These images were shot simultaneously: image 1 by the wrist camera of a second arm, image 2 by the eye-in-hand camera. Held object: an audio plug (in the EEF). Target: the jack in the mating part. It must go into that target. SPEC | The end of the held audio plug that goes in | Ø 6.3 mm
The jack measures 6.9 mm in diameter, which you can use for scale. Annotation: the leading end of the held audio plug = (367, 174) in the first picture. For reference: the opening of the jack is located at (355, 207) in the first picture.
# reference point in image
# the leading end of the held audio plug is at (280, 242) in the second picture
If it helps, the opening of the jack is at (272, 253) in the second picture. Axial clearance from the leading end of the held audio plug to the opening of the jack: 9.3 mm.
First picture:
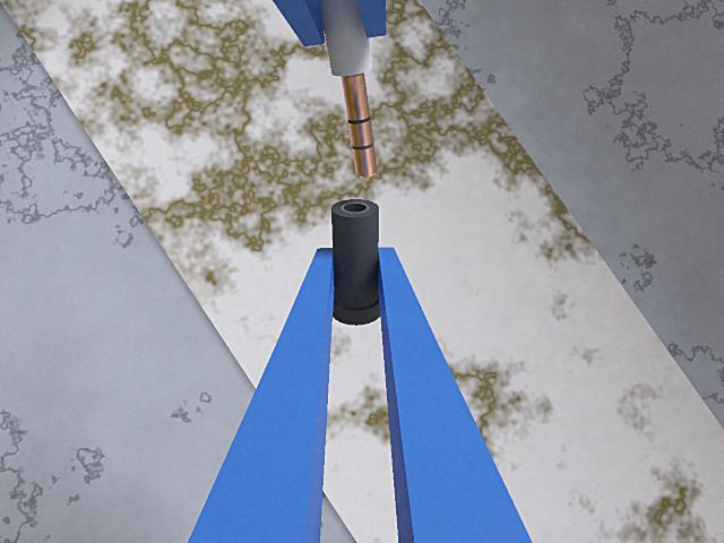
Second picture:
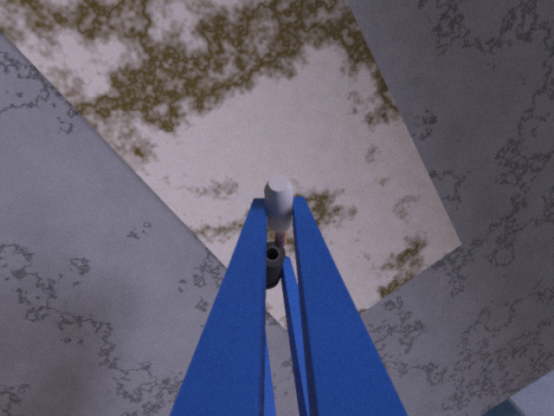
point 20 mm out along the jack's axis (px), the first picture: (354, 141)
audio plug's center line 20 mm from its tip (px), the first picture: (357, 107)
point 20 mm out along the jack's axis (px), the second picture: (276, 239)
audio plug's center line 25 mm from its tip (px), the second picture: (279, 225)
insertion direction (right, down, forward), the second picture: [-0.11, 0.46, 0.88]
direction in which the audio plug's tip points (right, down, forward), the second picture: [0.02, 0.39, 0.92]
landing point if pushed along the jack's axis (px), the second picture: (278, 248)
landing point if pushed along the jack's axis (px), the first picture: (367, 204)
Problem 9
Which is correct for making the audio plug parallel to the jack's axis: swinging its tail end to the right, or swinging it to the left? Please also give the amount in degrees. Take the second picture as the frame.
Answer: 6 degrees right
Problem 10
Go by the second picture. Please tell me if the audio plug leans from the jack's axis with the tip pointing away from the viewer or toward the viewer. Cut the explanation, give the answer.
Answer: away
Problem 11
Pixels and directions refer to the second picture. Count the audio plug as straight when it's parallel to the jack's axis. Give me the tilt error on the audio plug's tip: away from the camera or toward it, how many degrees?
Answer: Away from the camera, 6°
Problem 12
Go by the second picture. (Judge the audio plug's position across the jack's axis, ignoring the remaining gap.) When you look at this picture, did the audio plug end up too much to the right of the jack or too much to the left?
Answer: right
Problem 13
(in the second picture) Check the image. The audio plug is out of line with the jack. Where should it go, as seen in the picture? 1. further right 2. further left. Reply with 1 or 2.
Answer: 2
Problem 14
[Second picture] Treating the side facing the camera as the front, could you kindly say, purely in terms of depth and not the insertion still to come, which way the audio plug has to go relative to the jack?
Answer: Toward the front
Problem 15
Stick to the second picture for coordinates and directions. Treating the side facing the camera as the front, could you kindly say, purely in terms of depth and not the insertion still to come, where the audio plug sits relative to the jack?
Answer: Behind it
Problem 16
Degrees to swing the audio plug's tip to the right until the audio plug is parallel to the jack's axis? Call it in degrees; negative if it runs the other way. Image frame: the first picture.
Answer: -8
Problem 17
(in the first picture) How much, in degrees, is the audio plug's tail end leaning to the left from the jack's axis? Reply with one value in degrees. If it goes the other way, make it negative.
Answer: 8
